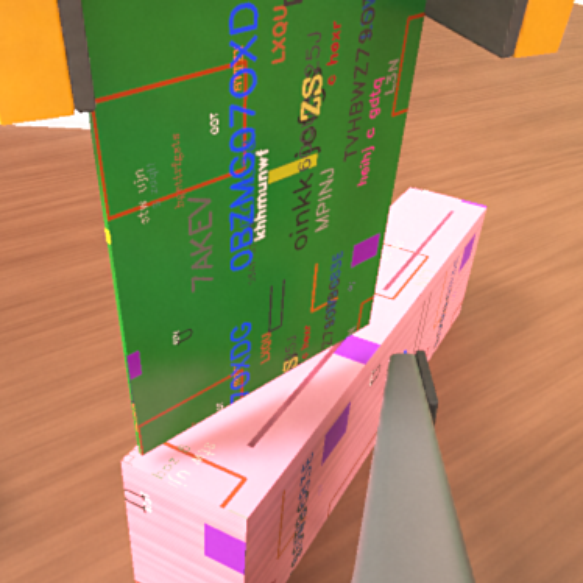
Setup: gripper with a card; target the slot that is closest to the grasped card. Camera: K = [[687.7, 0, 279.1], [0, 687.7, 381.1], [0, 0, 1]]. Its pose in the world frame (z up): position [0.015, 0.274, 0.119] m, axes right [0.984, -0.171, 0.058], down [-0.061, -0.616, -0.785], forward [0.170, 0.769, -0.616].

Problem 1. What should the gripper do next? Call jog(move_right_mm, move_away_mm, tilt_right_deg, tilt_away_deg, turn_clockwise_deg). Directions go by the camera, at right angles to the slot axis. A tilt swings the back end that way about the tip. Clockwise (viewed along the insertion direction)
jog(9.7, 11.8, 0, 6, -20)

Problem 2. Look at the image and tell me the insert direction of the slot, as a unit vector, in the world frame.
[0.00, 0.00, -1.00]

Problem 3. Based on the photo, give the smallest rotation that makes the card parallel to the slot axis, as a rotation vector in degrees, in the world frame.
[-6, 2, 0]

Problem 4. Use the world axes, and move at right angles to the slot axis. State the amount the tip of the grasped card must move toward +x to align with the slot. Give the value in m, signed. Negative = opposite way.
0.0122

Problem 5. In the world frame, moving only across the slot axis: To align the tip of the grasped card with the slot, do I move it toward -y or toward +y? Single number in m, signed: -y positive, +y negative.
-0.0091

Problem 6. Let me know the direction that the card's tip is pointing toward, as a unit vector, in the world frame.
[0.03, 0.10, -0.99]
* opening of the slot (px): (319, 366)
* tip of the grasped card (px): (266, 382)
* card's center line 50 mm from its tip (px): (278, 111)
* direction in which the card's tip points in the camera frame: [-0.05, 0.72, 0.70]
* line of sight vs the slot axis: 54 degrees
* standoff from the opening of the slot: 0.0039 m
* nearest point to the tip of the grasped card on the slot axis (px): (320, 350)
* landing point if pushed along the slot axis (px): (265, 399)
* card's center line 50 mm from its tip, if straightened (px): (283, 97)
